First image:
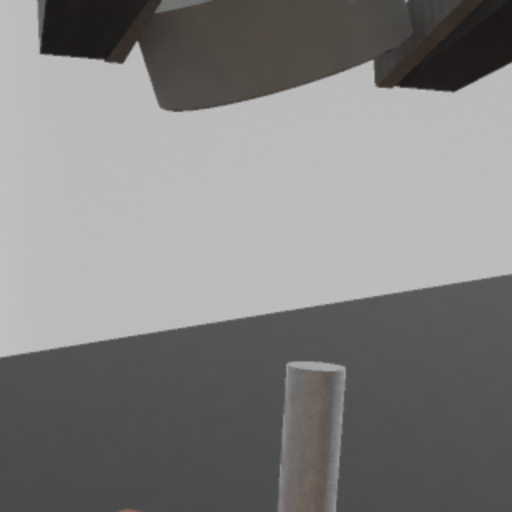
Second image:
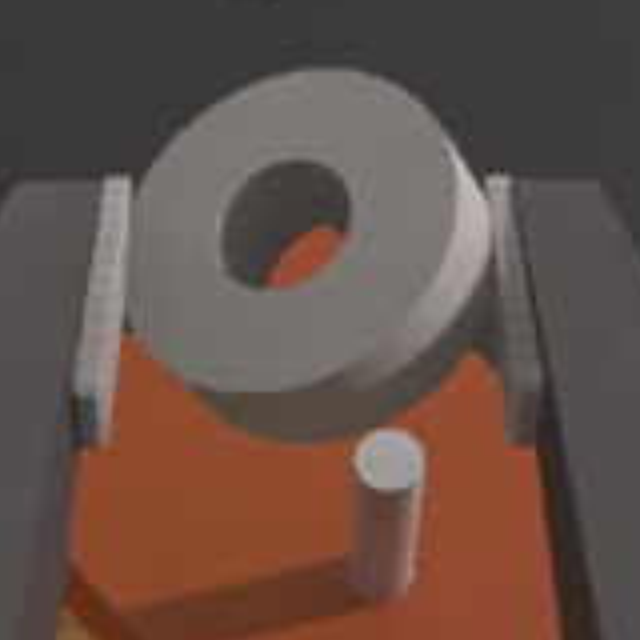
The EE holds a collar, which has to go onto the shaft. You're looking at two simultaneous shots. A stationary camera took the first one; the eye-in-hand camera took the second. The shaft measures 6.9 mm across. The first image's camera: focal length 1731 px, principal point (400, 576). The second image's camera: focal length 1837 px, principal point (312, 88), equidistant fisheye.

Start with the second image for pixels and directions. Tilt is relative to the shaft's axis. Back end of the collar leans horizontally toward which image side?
Left

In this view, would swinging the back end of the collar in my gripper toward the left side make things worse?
Yes

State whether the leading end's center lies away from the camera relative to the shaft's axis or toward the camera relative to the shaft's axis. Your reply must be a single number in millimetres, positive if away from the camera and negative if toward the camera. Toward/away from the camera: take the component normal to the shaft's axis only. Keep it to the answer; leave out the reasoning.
-0.5

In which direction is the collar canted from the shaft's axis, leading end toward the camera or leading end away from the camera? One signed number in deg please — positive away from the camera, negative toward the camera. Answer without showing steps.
4
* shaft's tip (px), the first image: (316, 366)
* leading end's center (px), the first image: (286, 69)
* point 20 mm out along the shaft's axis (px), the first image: (328, 191)
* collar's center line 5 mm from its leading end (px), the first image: (272, 24)
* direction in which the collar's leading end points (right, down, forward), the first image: [0.26, 0.87, 0.42]
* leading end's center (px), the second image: (331, 284)
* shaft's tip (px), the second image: (389, 459)
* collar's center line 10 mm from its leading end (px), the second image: (284, 226)
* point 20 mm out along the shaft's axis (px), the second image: (397, 358)
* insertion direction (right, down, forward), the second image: [0.00, 0.62, 0.78]
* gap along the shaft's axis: 32.9 mm
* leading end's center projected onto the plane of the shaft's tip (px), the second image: (328, 461)
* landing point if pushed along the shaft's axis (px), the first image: (268, 365)
